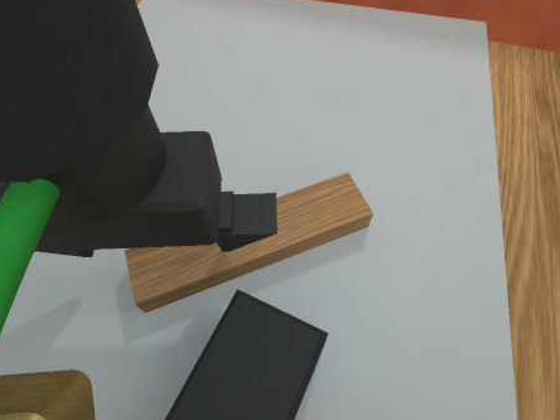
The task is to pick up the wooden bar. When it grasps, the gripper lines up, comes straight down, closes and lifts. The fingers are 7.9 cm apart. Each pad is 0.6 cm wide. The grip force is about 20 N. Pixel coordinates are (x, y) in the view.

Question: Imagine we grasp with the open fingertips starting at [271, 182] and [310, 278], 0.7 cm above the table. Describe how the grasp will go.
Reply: It's held firmly, and lifts cleanly.
